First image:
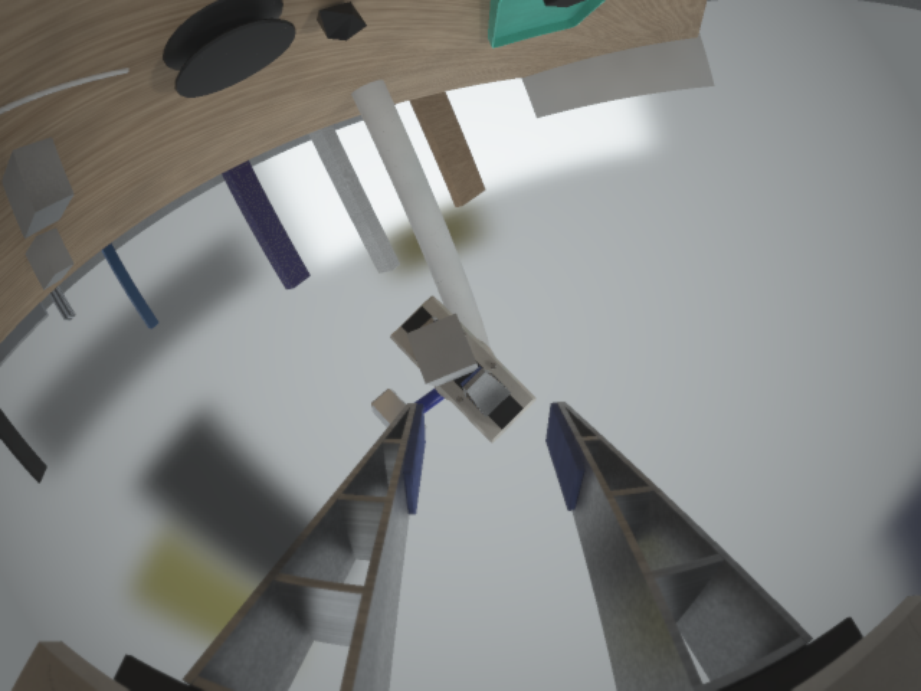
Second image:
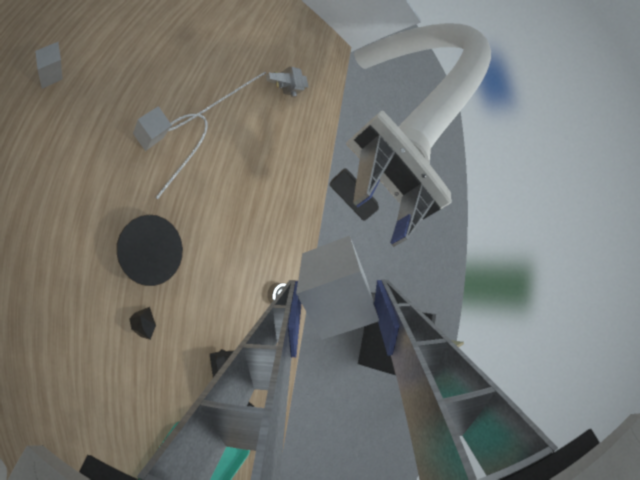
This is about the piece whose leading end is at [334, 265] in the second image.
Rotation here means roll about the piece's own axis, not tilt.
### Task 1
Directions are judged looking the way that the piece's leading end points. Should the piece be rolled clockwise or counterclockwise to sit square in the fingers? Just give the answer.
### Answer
Clockwise
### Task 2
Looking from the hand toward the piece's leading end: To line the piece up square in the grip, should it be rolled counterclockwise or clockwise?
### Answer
Clockwise
